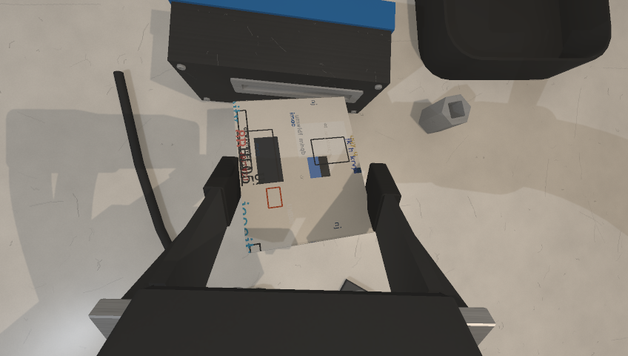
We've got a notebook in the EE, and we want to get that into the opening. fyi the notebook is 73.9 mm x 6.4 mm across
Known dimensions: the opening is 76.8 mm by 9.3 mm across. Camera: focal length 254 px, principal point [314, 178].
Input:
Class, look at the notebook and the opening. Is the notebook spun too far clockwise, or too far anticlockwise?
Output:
clockwise

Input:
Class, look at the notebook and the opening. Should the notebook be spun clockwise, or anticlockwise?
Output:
anticlockwise

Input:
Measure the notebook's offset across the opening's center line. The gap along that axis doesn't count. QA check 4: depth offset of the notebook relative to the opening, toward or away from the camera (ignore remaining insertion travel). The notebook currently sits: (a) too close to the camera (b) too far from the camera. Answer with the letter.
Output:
a

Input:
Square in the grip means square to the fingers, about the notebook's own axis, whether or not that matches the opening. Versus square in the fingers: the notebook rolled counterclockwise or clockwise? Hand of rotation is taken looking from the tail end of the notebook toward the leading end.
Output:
Clockwise

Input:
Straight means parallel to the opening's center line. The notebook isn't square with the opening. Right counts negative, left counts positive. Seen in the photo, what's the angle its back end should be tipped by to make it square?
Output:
11°

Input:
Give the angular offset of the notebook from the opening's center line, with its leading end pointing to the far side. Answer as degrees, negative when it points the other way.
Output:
+15

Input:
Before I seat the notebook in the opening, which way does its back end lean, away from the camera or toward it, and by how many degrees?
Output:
Toward the camera, by 15 degrees.
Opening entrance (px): [298, 92]
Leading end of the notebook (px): [290, 100]
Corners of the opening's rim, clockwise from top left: [241, 84], [352, 95], [348, 99], [243, 89]
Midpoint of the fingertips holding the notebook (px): [304, 177]
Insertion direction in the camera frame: [0.04, -1.00, 0.04]
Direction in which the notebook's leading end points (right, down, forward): [-0.17, -0.95, 0.28]
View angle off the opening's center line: 69 deg
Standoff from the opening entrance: 9.1 mm
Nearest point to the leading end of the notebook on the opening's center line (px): [297, 105]
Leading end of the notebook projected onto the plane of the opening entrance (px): [291, 87]
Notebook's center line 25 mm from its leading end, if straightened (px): [288, 137]
